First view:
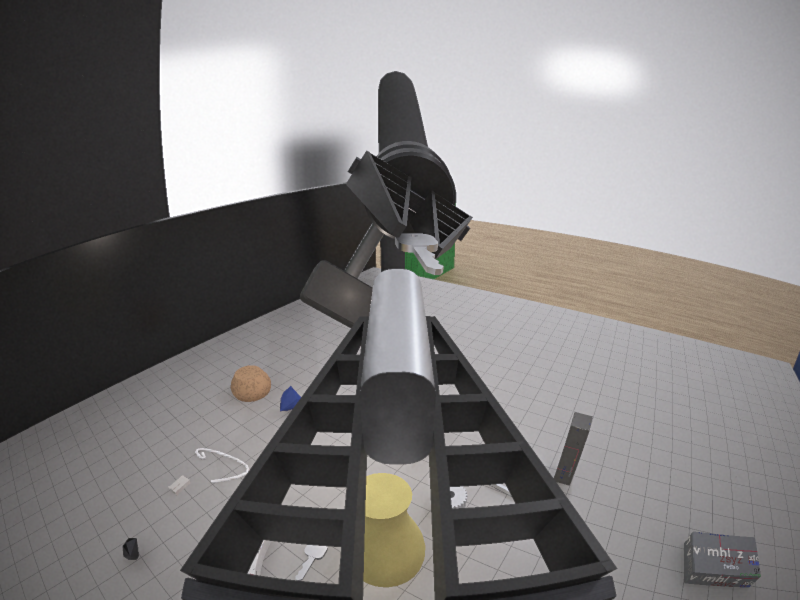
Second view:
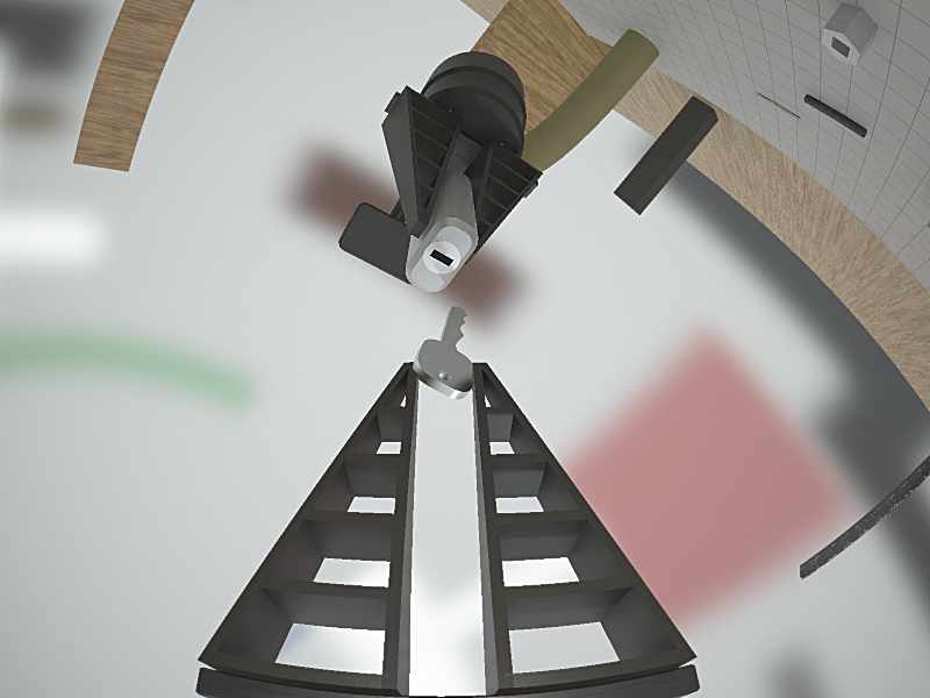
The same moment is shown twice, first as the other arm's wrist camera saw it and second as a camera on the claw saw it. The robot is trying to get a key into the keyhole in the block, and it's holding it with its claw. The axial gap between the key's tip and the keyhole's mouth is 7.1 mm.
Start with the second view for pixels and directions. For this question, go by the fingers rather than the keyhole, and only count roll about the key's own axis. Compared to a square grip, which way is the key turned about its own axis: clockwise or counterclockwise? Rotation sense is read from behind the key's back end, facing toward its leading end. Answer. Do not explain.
Clockwise
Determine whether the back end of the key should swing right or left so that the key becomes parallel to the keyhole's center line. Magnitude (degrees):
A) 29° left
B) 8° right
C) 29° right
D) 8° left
B
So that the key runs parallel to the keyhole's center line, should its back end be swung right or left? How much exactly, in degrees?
Right, 8°
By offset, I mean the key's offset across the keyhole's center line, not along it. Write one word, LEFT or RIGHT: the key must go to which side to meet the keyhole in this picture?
LEFT
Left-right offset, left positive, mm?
-6.6 mm
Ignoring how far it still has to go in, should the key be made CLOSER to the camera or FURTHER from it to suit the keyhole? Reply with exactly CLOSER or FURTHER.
CLOSER
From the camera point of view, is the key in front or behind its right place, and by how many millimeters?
Behind, 18.6 mm
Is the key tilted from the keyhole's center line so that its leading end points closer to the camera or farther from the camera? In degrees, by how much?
Farther, 6°
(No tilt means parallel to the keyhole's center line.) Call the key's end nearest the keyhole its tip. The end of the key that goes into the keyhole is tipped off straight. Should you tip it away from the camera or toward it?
toward
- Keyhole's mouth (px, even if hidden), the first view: (397, 308)
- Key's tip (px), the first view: (438, 272)
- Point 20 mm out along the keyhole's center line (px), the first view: (397, 285)
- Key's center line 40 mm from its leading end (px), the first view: (414, 240)
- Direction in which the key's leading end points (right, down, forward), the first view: [0.19, 0.44, -0.88]
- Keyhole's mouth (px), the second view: (441, 257)
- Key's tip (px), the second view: (460, 310)
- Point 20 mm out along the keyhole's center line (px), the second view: (441, 286)
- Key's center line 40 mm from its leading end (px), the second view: (443, 373)
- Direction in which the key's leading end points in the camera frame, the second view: [0.12, -0.54, 0.83]
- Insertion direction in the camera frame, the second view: [-0.03, -0.64, 0.77]
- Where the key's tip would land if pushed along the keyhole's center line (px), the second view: (459, 300)
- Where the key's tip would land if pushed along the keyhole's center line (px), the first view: (439, 279)
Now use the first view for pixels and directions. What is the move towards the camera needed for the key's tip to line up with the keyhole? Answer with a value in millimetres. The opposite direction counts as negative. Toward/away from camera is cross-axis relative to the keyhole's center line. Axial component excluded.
-9.9
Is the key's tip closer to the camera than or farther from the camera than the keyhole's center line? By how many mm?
Closer, 9.9 mm
